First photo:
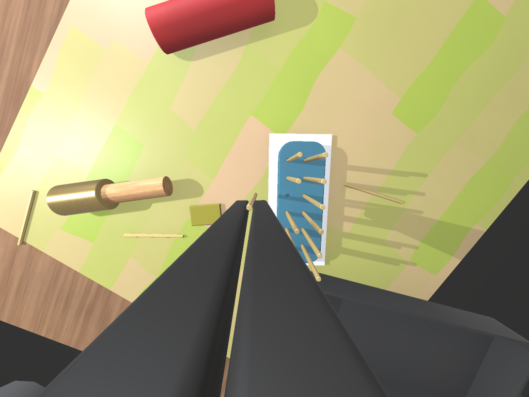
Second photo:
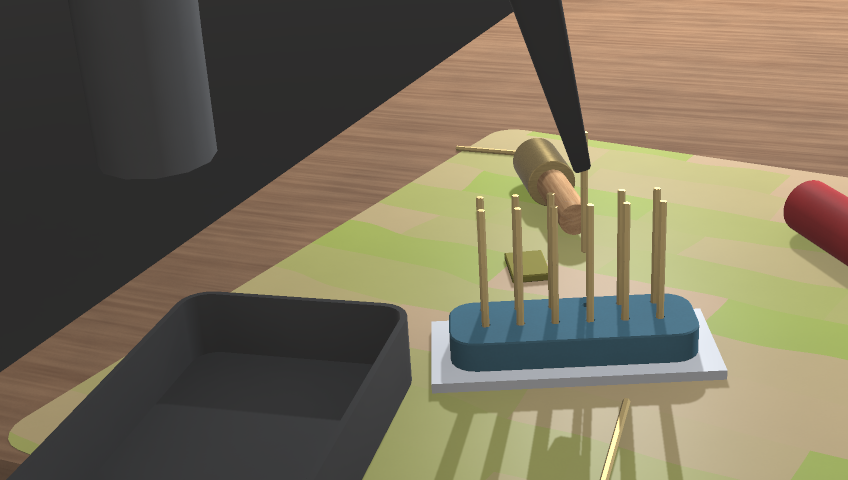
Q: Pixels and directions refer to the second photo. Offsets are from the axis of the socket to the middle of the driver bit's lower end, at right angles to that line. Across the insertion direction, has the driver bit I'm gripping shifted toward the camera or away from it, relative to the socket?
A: It has shifted away from the camera.

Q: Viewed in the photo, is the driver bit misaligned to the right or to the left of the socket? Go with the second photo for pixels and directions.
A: Left

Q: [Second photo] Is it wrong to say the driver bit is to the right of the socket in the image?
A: Yes
